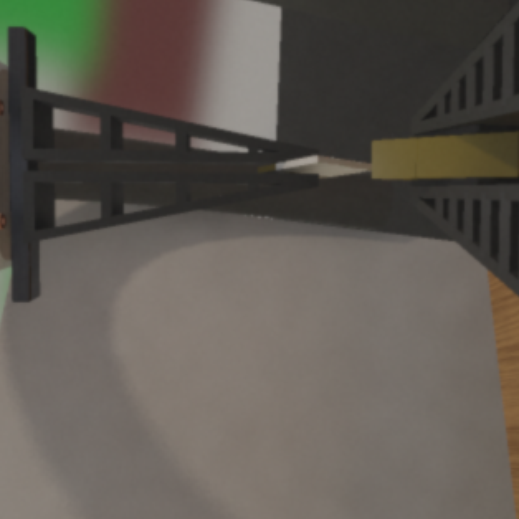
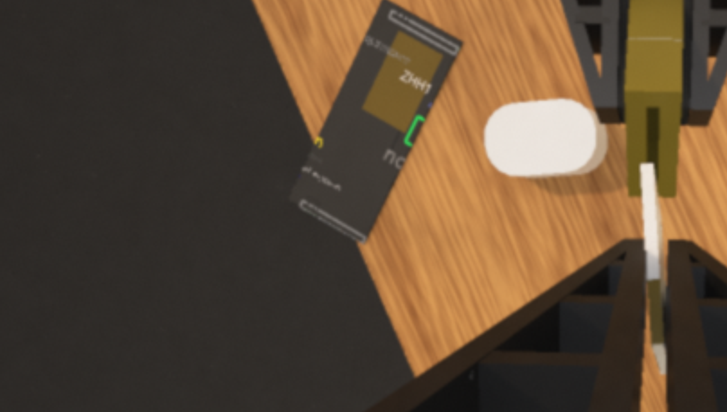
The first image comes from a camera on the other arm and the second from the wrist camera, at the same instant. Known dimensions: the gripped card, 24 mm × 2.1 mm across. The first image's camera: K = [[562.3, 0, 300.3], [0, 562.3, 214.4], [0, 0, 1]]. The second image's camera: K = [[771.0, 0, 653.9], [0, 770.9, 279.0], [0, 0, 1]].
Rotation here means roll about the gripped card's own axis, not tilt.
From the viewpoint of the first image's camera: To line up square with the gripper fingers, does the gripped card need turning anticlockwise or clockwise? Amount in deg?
4° anticlockwise
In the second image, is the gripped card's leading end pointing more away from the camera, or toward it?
Away
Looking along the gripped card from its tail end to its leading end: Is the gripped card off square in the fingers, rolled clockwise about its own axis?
No
